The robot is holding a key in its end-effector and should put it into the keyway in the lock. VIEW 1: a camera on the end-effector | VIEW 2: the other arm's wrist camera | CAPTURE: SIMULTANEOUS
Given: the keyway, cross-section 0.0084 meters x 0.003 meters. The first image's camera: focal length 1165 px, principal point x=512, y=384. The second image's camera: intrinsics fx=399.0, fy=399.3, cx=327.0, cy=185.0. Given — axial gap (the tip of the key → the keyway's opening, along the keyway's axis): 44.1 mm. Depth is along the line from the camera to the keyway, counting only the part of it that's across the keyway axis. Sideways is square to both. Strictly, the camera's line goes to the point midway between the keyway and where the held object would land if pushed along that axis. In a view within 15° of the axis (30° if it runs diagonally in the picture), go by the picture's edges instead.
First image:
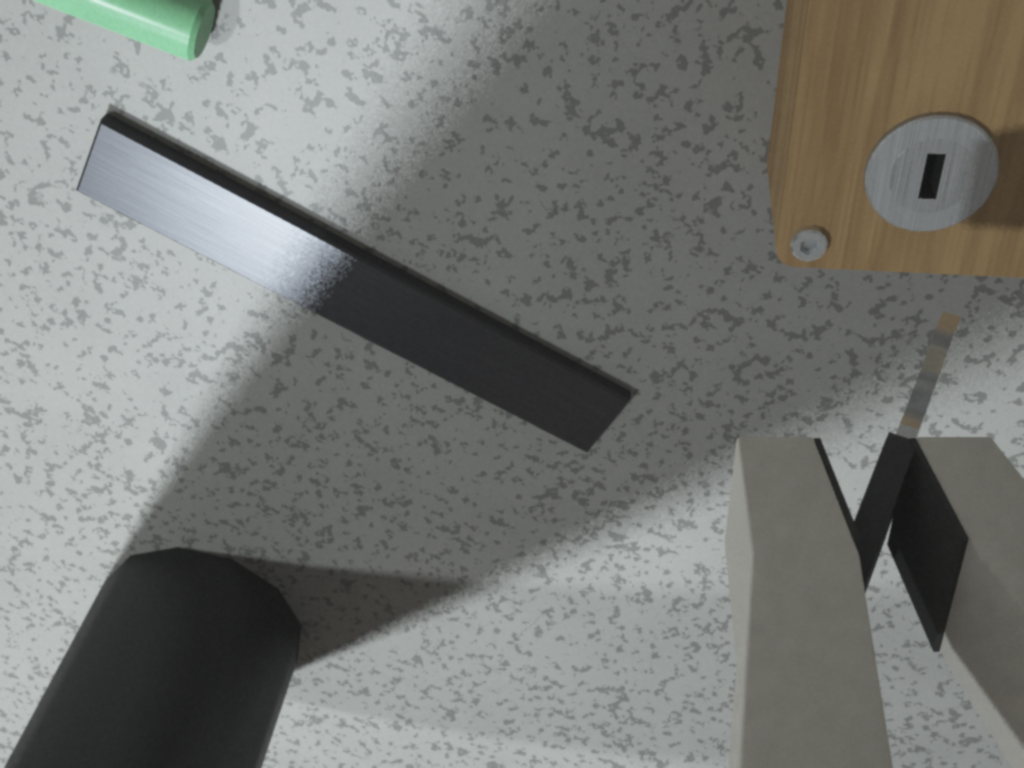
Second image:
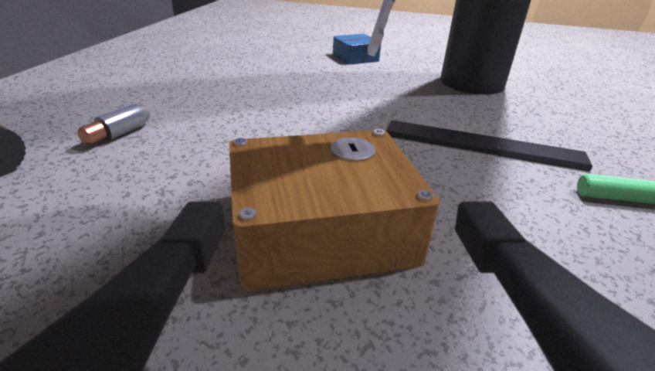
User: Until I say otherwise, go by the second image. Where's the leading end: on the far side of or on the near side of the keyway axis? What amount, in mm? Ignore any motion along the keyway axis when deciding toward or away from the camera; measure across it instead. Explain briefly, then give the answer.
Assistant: The second image: leading end at x=371, y=54, keyway at x=353, y=147
The first image: leading end at x=950, y=319, keyway at x=931, y=176
Let g be the gap along the axis, d the offset away from the second image's camera, and s the offset to the right in the second image
s ≈ 4.1 mm
In the second image it looks 39.5 mm out along the axis: 0.88 g + 0.47 d - 0.01 s = 39.5
In the first image it looks -3.9 mm across the axis (right is positive): -0.72 d - 0.7 s = -3.9
Solving: g = 44.2 mm, d = 1.4 mm
Answer: 1.4 mm to the far side
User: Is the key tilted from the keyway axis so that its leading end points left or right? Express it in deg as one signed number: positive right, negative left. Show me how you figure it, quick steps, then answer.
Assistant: Leading end at x=371, y=54
20 mm back along its center line: x=387, y=6
If it were straight, that would be at x=376, y=3
The difference has a component of 12.0 px right
At about 2.48 px/mm, that's 12.0 / 2.48 = 4.8 mm
Its tail end leans asin(4.8 / 20) = 14° that way, so its leading end points left
Answer: -14
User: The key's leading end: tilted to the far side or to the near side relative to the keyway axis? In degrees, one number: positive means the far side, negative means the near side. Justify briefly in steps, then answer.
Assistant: If it were straight, the key would be seen about 75° from end-on
It's seen about 97° from end-on
Its tail end leans 97 - 75 = 22° to the far side, so its leading end points to the near side
Answer: -22
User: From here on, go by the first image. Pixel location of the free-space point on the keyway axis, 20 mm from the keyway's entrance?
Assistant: x=952, y=235
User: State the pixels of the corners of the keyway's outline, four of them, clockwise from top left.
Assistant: x=927, y=153, x=946, y=153, x=935, y=199, x=917, y=198
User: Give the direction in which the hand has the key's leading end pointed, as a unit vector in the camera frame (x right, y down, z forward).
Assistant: [0.45, -0.74, 0.50]
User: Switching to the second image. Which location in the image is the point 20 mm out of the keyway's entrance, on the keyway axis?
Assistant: x=356, y=108
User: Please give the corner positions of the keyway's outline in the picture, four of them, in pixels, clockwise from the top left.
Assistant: x=347, y=143, x=353, y=143, x=358, y=151, x=352, y=151
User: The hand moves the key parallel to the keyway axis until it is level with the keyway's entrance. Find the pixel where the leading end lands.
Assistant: x=361, y=146
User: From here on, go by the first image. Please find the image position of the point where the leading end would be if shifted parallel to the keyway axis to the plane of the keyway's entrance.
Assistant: x=905, y=175
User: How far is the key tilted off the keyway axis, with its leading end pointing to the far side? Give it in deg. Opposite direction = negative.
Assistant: -6
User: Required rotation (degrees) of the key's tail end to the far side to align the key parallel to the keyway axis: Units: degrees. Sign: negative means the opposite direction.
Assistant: -6
